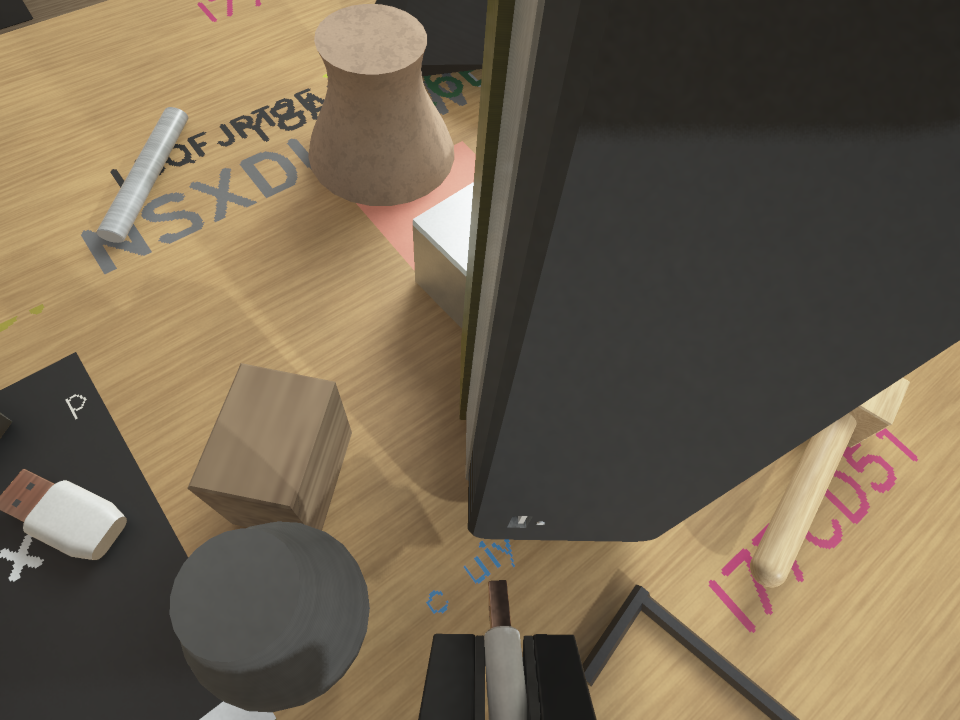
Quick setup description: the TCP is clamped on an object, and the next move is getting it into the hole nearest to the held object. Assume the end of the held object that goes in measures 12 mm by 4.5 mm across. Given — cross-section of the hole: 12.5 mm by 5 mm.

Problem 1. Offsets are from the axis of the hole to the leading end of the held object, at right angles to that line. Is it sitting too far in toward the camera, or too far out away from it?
Too far out away from it

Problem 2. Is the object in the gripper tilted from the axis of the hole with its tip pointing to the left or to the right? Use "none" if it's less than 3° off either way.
left

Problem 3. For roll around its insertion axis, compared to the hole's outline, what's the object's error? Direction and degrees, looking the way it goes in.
Counterclockwise 4°

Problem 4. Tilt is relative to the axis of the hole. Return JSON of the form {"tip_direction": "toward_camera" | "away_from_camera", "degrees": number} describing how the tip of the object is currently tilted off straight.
{"tip_direction": "away_from_camera", "degrees": 20}

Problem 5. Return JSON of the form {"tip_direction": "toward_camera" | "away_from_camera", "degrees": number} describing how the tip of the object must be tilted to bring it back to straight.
{"tip_direction": "toward_camera", "degrees": 20}

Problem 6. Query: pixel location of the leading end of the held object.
[497, 591]

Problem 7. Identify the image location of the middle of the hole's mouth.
[519, 522]

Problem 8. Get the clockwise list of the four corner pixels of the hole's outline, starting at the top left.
[512, 515], [532, 516], [526, 527], [507, 527]

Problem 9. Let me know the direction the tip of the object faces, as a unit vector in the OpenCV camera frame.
[-0.06, -0.67, 0.74]

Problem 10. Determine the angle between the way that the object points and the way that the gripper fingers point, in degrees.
20

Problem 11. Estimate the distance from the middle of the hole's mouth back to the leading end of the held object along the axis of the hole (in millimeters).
15.8

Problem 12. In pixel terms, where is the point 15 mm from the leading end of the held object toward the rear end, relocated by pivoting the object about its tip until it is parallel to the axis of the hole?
[497, 659]

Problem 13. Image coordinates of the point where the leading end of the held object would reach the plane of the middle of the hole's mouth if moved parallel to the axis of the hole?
[496, 527]
